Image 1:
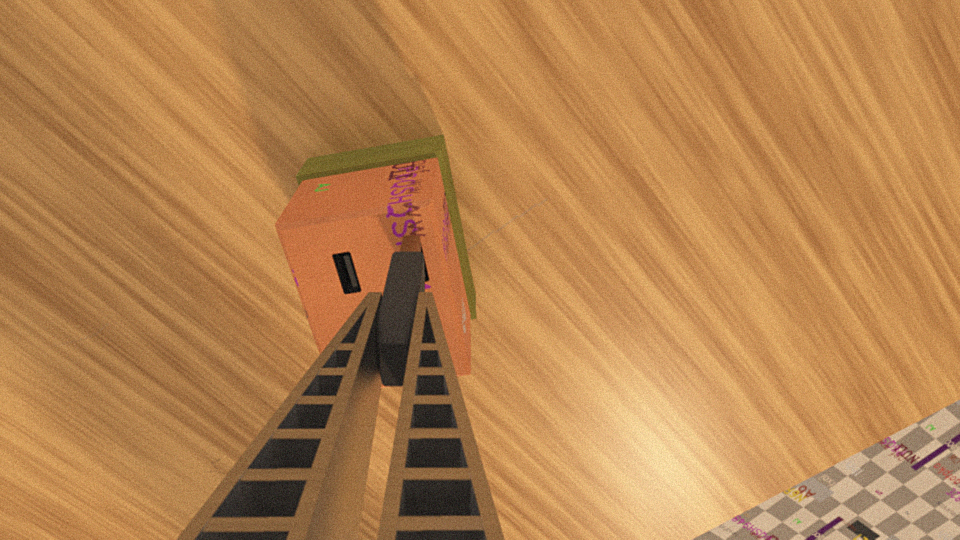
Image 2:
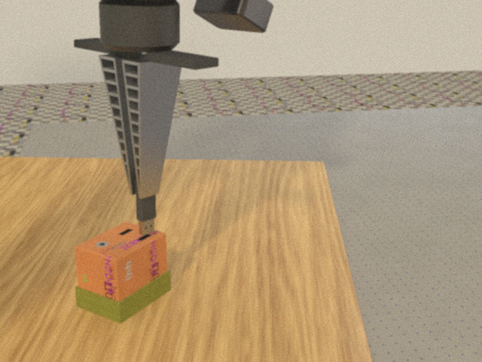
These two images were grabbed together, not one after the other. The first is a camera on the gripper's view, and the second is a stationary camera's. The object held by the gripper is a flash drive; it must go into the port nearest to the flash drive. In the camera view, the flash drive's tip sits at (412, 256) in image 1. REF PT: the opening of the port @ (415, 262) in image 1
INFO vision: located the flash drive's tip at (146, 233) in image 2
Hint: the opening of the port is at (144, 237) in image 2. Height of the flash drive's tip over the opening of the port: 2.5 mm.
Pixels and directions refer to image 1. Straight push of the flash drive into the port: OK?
No. Turn the flash drive 11° counterclockwise, as seen from its back end. Move the flash drive 1.1 mm right and 3.0 mm away from the camera. Then slide it straight in.
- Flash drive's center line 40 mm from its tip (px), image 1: (398, 339)
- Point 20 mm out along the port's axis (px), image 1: (409, 300)
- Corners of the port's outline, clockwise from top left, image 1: (401, 242), (420, 239), (429, 281), (411, 284)
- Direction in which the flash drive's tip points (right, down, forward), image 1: [-0.02, -0.44, 0.90]
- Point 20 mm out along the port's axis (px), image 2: (143, 213)
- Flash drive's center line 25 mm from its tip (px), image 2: (146, 202)
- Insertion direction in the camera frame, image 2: [0.00, 0.94, 0.34]
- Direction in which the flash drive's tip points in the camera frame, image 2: [-0.02, 0.95, 0.32]
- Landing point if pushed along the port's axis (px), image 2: (146, 235)
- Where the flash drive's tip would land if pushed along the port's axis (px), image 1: (413, 251)
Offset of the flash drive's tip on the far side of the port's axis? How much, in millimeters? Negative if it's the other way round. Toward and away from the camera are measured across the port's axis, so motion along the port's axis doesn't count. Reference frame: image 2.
2.4
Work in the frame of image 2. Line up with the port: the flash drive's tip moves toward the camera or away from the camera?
Toward
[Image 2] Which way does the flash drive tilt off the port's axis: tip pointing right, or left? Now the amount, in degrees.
Left, 1°
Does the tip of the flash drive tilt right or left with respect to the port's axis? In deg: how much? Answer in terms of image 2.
Left, 1°
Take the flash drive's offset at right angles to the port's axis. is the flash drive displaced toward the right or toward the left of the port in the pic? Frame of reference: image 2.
toward the right
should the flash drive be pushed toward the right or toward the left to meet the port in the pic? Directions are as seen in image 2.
toward the left
